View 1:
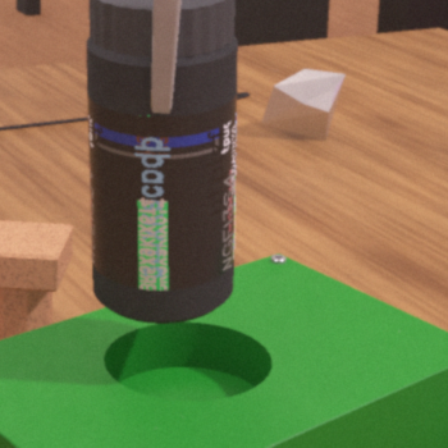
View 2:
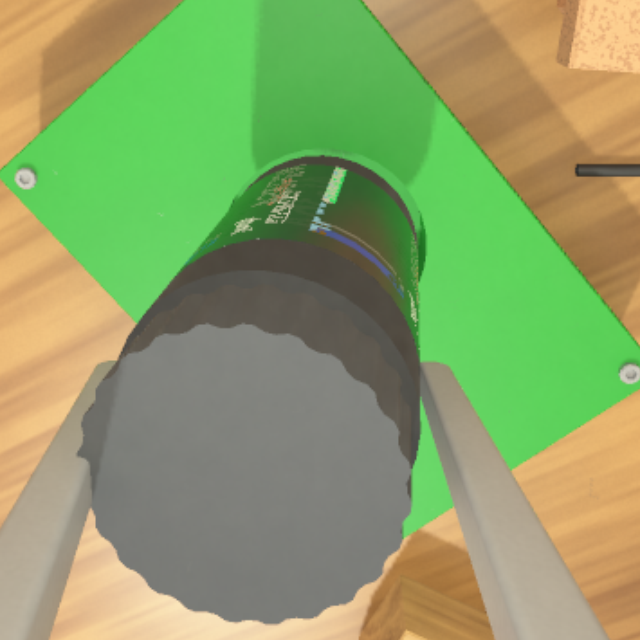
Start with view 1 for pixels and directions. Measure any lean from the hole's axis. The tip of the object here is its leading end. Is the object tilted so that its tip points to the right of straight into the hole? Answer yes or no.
yes
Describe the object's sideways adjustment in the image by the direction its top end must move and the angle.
Right, 1.7°
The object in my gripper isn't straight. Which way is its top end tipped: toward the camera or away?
Toward the camera.
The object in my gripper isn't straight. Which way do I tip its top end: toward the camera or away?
Away from the camera.
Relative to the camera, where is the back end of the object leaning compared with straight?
Toward the camera
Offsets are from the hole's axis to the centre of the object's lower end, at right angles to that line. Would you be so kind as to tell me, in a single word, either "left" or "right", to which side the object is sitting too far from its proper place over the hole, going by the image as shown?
left
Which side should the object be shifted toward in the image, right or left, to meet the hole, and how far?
Right, 7.6 mm
